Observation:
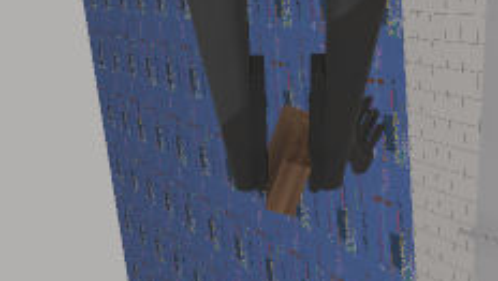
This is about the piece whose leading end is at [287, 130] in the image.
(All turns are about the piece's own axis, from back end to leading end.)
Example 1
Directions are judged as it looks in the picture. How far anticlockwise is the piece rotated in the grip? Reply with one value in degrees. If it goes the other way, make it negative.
-19

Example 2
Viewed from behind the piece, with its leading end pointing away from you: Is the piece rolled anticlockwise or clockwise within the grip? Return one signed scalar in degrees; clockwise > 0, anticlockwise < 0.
19

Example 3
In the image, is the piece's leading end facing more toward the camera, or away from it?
Away

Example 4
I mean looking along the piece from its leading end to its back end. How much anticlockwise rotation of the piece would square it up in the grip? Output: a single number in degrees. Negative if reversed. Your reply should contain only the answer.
-19
